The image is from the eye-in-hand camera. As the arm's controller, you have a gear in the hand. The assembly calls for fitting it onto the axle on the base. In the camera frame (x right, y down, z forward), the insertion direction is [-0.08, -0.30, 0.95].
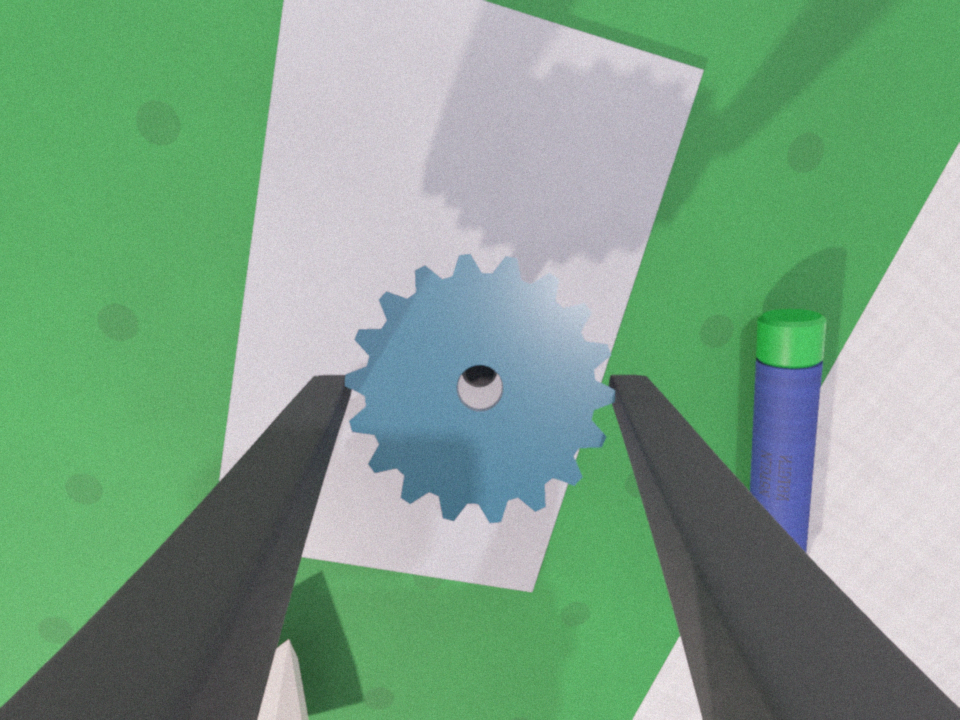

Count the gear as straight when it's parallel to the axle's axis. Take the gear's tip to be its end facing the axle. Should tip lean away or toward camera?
toward

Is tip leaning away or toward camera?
away

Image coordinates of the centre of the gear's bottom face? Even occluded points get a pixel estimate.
(480, 386)

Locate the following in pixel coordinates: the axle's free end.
(480, 371)

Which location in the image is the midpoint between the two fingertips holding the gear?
(480, 383)

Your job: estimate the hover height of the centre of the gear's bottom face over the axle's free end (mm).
9

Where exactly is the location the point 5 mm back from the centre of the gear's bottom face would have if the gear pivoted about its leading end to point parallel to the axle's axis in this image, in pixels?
(482, 396)

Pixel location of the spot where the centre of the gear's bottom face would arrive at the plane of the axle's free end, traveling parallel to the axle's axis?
(476, 371)
